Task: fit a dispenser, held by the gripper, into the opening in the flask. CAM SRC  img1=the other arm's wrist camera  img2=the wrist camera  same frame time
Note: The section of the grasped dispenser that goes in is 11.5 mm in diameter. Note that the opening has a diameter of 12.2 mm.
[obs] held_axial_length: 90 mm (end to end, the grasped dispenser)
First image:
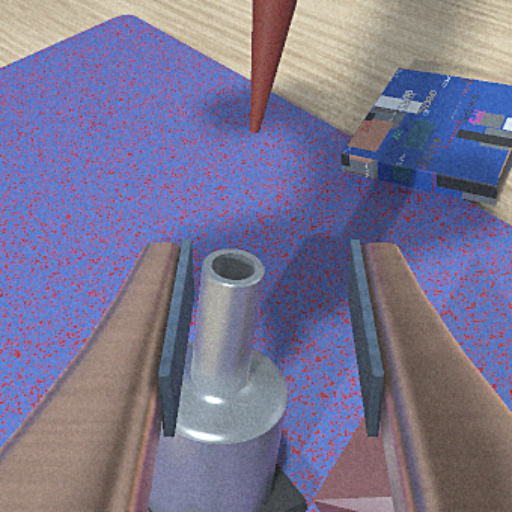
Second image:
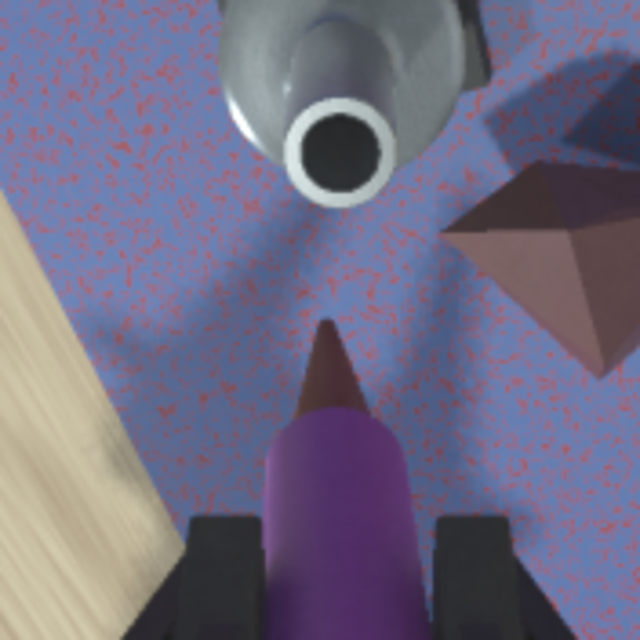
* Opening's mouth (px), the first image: [233, 266]
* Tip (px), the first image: [254, 131]
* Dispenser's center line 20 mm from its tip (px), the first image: [266, 51]
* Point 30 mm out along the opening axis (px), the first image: [245, 171]
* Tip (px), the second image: [326, 326]
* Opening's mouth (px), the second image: [340, 153]
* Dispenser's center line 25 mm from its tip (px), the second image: [332, 412]
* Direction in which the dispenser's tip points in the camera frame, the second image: [-0.04, -0.55, 0.83]
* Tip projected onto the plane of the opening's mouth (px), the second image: [329, 195]
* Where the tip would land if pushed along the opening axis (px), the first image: [234, 281]
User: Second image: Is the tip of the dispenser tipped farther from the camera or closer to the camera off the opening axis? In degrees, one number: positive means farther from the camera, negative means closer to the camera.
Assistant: 3
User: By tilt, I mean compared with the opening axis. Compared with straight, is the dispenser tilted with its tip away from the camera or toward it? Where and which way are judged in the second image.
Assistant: It's tilted with its tip away from the camera.
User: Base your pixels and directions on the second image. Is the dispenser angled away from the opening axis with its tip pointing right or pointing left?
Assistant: Left
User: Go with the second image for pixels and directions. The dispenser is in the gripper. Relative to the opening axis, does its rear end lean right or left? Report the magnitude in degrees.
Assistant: 2 degrees right
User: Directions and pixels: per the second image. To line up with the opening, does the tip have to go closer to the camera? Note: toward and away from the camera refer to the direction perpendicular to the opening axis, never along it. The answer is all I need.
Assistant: Yes
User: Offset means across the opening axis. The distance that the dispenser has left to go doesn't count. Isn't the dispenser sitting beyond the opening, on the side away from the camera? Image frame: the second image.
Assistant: Yes
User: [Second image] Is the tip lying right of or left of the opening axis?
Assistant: Left
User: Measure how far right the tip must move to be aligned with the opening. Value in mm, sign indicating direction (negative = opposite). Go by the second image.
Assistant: 1.4
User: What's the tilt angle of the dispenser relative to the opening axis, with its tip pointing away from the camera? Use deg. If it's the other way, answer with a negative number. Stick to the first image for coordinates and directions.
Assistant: -3
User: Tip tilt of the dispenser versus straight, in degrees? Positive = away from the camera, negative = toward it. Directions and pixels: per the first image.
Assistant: -3°
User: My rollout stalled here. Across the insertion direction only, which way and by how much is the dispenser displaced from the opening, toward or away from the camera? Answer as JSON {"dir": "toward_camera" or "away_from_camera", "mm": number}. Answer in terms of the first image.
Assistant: {"dir": "toward_camera", "mm": 6.5}
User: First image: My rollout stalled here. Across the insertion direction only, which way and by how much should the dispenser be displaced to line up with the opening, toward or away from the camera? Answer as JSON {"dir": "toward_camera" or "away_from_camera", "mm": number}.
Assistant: {"dir": "away_from_camera", "mm": 6.5}
